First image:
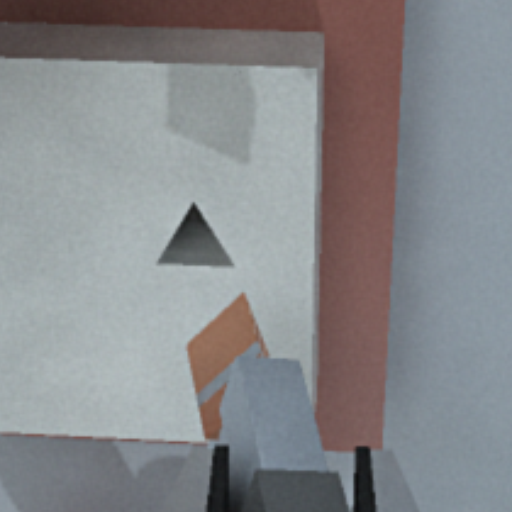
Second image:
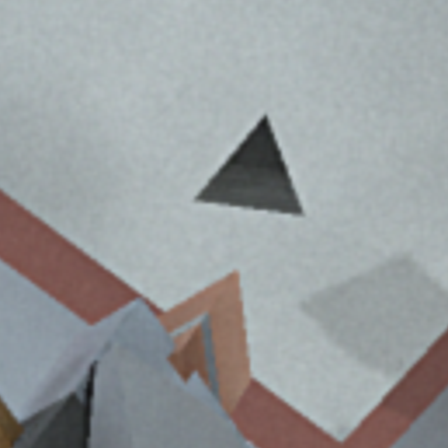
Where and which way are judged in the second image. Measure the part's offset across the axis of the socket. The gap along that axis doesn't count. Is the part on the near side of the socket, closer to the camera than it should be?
No
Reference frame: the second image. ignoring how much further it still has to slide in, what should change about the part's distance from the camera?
make it closer
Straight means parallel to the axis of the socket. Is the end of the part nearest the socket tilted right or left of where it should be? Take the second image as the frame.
right
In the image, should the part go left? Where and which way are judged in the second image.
No
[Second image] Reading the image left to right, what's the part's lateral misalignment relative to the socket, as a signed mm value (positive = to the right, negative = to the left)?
-7.3 mm
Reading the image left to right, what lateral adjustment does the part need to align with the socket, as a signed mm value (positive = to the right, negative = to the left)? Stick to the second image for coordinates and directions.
+7.3 mm
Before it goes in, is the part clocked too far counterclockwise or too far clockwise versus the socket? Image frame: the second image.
clockwise
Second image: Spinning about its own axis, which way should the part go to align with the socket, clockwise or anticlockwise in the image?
It should go anticlockwise.
